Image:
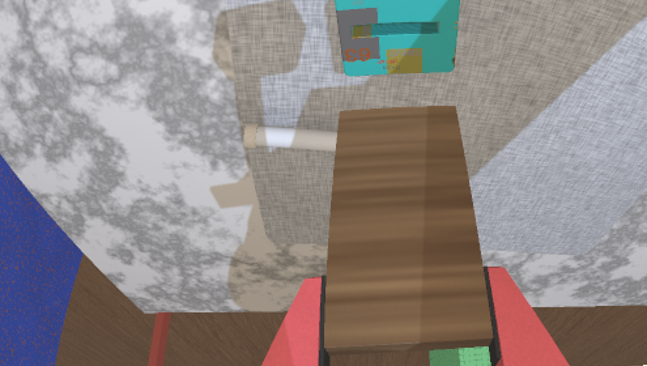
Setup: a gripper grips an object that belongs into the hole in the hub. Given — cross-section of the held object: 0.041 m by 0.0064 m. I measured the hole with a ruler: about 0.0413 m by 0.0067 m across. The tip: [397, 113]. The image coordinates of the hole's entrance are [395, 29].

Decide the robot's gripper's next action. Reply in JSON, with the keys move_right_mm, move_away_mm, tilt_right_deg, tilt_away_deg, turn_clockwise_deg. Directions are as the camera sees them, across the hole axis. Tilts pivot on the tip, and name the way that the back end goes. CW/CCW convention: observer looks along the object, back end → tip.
{"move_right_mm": 0.1, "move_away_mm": 0.0, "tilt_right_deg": 0, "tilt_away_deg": 0, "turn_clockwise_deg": 0}
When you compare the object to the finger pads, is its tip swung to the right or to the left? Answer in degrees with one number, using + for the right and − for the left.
+0.2
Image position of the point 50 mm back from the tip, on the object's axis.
[402, 224]
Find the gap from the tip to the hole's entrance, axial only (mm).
67.5 mm
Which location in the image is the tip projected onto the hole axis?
[398, 113]
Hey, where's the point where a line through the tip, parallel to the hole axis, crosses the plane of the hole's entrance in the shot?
[394, 29]
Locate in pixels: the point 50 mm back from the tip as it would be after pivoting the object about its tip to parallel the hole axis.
[402, 224]
